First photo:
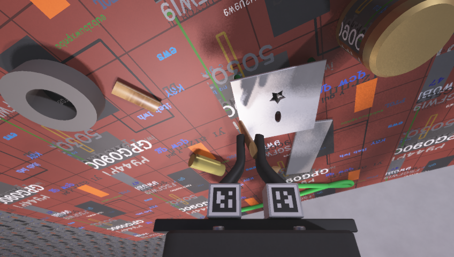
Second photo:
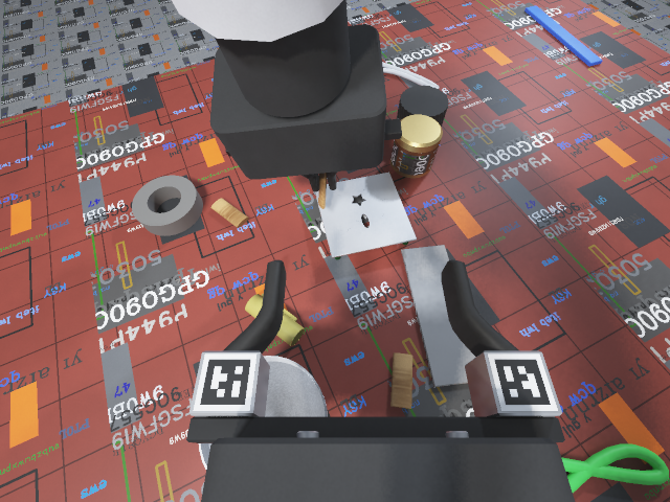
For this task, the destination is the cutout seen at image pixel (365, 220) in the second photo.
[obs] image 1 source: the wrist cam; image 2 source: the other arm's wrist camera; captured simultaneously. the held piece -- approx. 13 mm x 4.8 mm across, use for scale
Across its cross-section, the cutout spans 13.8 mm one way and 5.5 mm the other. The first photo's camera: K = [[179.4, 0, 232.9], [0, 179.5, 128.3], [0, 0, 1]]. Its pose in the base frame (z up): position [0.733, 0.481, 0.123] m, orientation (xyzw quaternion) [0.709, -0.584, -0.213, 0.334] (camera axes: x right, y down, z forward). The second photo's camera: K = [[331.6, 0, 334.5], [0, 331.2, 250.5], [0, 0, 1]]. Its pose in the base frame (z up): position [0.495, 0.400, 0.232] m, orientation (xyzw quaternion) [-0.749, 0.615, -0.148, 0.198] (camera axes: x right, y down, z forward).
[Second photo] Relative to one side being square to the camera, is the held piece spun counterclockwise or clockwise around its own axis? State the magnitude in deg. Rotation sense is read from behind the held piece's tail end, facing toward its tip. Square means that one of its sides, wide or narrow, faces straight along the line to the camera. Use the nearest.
13° counterclockwise
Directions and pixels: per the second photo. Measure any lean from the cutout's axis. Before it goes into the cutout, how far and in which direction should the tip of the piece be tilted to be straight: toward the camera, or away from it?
21° away from the camera
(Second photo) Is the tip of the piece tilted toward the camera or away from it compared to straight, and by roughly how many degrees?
Toward the camera, 21°
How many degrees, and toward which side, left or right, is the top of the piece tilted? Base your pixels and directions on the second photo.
4 degrees, right
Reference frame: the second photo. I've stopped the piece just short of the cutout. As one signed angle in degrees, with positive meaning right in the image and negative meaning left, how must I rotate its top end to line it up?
-4°
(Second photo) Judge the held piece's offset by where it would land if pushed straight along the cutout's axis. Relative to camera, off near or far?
Far
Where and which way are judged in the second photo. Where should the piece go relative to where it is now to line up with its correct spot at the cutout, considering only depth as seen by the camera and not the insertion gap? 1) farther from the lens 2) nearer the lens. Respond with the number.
2
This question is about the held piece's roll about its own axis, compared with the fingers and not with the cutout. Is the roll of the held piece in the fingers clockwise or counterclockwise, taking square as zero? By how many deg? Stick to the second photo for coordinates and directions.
14° counterclockwise
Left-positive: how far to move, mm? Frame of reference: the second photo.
-33.7 mm
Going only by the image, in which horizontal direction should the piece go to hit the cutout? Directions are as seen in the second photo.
Rightward
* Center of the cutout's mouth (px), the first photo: (278, 116)
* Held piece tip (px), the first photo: (241, 127)
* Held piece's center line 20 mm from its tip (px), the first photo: (248, 140)
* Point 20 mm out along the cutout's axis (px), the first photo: (284, 134)
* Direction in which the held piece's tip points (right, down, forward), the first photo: [-0.17, -0.43, 0.89]
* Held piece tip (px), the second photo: (321, 204)
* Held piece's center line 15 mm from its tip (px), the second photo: (322, 186)
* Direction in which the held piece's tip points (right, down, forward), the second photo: [-0.06, 0.75, 0.65]
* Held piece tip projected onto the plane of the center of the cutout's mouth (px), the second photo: (322, 216)
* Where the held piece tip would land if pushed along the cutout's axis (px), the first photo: (239, 113)
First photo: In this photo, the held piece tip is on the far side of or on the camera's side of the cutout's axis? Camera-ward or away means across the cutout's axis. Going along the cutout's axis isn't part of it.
Camera's side
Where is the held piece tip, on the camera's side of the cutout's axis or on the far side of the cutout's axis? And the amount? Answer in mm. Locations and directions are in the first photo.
15.7 mm to the camera's side
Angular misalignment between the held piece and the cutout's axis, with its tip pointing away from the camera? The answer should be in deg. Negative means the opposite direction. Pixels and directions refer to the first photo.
+18
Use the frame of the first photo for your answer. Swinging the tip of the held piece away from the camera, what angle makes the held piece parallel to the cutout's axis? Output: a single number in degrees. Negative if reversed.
-18
